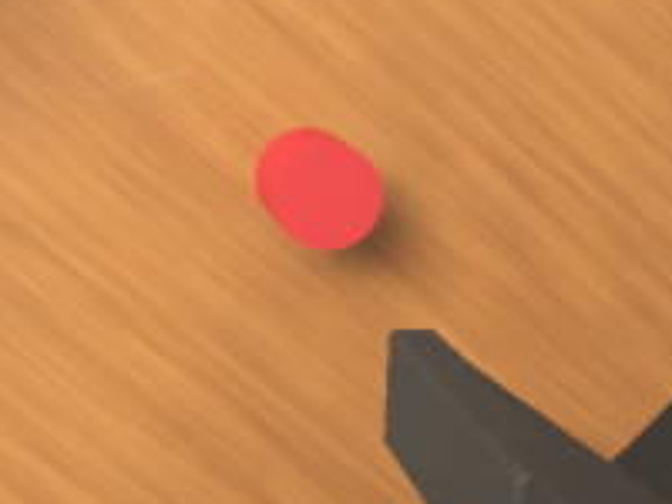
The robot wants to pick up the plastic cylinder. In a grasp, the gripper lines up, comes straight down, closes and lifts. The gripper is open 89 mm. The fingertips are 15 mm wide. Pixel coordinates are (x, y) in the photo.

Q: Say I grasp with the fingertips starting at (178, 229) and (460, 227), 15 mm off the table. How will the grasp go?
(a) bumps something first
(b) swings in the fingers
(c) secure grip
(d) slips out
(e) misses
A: c
